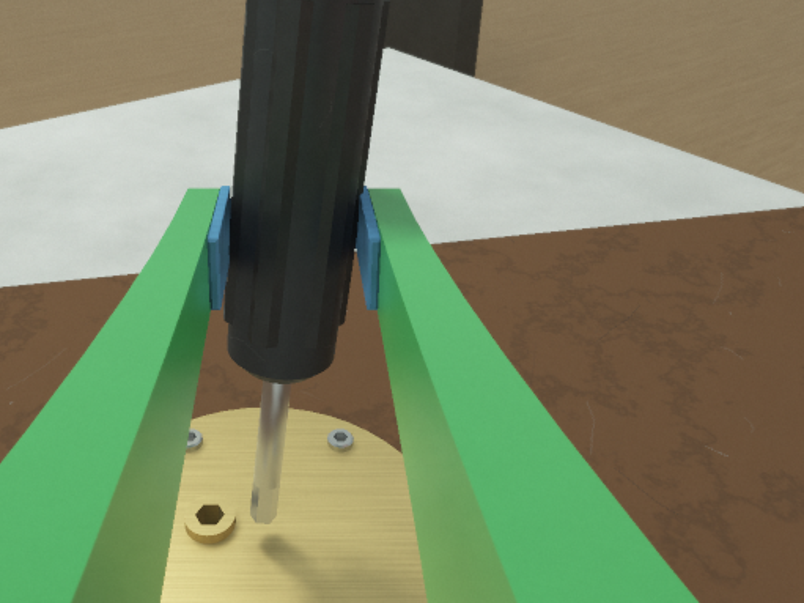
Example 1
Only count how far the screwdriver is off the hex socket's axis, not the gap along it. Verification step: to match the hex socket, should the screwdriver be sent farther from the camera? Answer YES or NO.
YES
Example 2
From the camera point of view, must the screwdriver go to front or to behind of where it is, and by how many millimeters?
To behind, 4.4 mm
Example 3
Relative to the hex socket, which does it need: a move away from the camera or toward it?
away
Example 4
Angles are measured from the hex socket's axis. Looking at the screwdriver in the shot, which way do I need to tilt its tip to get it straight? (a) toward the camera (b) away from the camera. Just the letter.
b
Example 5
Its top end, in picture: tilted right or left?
right
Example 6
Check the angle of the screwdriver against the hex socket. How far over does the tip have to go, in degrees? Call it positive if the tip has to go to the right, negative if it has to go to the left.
+6°
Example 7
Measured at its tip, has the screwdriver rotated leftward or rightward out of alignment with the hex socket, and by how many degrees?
Leftward, 6°
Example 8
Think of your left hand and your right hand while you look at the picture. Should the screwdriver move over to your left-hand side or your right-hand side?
It should move over to the left-hand side.
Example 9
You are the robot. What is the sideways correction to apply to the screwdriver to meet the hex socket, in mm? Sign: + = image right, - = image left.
-11.7 mm
